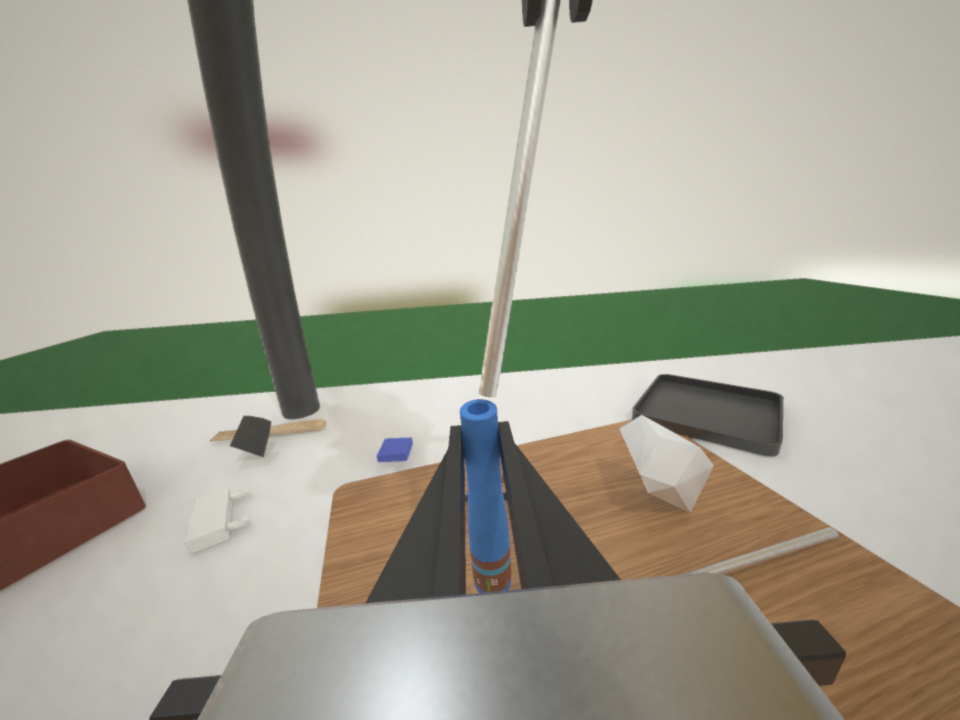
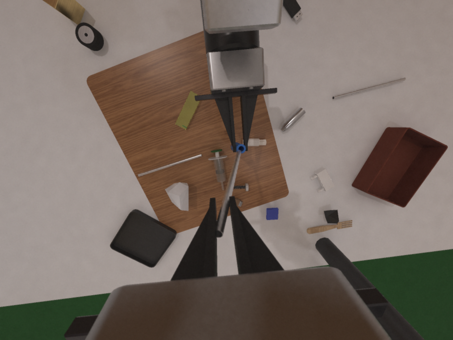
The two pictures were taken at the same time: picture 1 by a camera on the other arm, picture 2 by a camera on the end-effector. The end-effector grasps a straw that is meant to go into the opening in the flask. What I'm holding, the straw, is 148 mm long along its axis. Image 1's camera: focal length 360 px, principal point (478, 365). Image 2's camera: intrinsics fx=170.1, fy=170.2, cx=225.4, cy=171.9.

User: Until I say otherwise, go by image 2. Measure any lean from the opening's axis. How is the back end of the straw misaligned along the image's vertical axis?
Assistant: Tilted down

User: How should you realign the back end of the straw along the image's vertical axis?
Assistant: Tilt it up

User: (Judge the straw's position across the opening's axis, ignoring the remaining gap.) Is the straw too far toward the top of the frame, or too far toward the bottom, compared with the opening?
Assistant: Too far toward the bottom

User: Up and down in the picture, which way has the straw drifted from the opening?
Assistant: Down

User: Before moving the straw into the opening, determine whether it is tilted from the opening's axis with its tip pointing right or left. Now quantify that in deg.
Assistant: 11° right
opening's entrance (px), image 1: (478, 408)
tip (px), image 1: (487, 394)
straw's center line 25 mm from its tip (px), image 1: (498, 323)
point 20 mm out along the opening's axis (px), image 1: (473, 355)
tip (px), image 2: (239, 152)
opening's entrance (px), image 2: (241, 148)
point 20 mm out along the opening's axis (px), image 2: (243, 149)
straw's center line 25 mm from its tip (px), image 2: (237, 158)
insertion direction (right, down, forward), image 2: [-0.04, -0.17, 0.98]
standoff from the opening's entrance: 2.7 mm
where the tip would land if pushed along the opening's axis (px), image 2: (238, 151)
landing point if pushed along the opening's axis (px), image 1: (487, 401)
